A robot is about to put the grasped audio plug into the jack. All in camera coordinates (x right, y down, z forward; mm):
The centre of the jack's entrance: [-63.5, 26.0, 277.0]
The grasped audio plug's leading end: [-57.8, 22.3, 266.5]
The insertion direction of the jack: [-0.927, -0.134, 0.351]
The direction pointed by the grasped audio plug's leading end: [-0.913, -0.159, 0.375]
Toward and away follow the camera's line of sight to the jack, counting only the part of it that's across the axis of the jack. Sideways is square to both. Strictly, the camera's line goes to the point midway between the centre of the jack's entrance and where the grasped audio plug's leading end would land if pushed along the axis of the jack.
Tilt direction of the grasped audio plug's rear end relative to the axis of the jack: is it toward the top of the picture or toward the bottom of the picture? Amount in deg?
down, 2 deg

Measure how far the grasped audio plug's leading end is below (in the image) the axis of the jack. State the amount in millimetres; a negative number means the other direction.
-3.3

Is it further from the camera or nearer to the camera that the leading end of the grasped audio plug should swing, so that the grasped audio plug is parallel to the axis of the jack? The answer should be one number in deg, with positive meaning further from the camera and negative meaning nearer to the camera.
-1

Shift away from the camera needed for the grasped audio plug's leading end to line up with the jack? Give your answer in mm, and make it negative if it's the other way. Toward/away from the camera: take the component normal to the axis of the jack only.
+8.6
